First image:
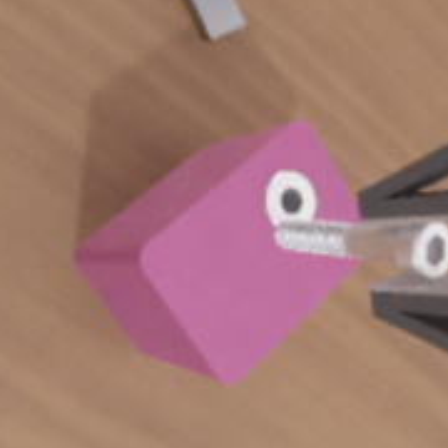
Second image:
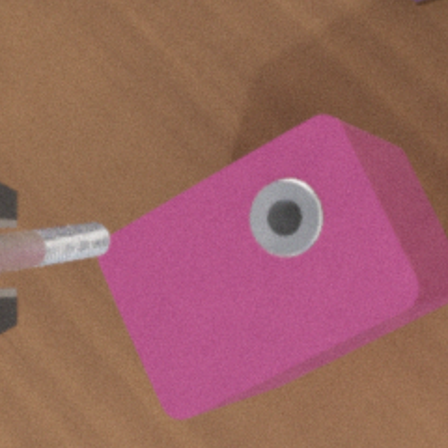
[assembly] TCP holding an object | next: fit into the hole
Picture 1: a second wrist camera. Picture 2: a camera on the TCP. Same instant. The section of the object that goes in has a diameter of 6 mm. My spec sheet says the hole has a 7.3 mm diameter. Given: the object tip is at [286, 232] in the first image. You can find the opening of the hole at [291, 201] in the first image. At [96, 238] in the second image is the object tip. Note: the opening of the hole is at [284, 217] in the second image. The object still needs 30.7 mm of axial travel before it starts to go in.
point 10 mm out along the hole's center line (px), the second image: [265, 215]
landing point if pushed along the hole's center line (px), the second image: [174, 241]
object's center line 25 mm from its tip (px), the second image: [15, 251]
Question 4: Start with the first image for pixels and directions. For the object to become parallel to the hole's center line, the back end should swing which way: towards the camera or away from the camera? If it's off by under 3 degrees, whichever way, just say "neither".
neither
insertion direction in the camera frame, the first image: [-0.27, 0.00, 0.96]
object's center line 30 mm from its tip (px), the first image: [393, 245]
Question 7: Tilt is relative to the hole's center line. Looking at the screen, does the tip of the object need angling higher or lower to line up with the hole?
Lower
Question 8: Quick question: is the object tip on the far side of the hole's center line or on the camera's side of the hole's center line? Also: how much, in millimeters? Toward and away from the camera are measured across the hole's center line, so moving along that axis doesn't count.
camera's side, 23.5 mm
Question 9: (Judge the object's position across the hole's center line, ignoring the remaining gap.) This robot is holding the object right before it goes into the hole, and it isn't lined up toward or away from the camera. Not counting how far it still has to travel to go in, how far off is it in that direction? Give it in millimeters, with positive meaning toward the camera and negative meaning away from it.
+23.5 mm
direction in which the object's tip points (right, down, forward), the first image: [-0.30, -0.09, 0.95]
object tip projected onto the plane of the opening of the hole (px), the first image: [213, 235]
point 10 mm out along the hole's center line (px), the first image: [315, 198]
